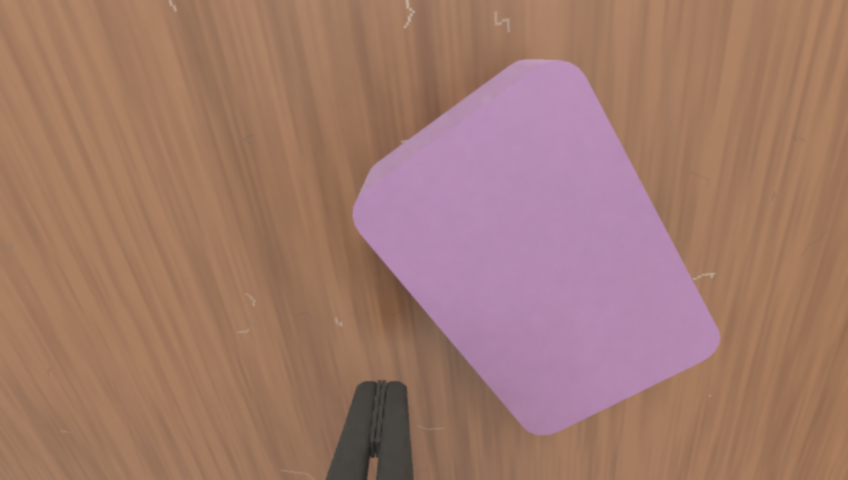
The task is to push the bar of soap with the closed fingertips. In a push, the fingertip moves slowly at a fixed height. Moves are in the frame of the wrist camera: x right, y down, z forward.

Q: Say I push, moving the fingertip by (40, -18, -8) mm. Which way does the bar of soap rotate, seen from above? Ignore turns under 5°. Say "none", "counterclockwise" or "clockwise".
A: counterclockwise

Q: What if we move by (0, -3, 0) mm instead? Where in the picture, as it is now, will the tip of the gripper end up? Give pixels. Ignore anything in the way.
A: (382, 375)

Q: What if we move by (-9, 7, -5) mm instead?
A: (346, 421)

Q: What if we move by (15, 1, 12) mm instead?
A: (438, 374)
